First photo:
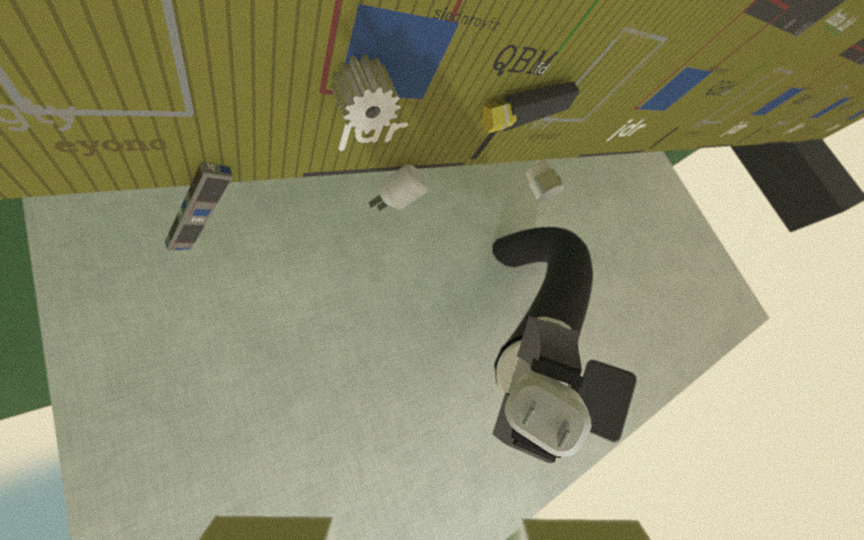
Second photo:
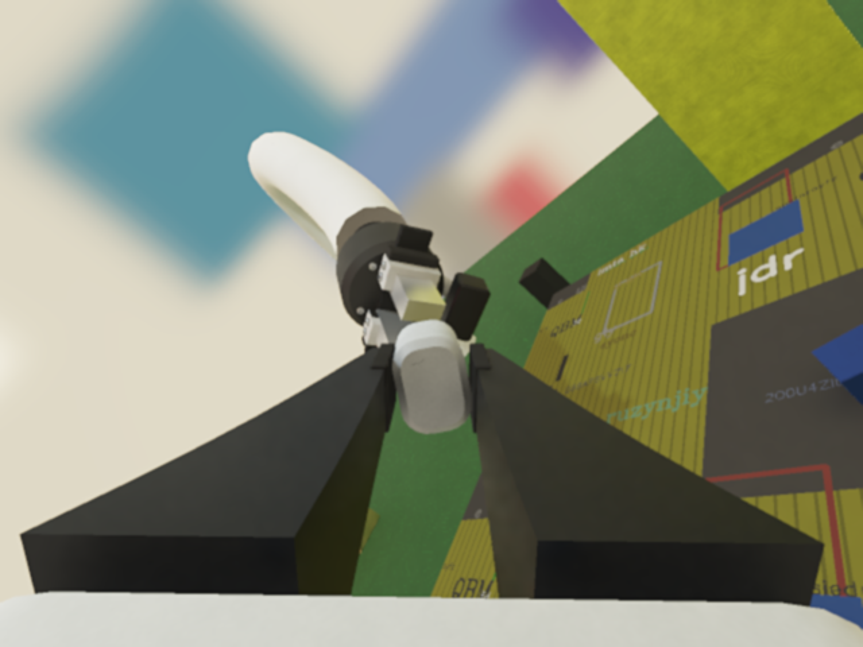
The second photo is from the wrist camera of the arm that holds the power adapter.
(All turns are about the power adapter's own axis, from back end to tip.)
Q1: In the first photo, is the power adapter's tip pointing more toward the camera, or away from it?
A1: Toward
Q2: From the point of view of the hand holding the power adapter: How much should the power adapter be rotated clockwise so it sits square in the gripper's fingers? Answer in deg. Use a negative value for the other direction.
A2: 10
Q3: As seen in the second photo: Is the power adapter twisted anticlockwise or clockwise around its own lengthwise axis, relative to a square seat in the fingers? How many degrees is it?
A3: 10° anticlockwise
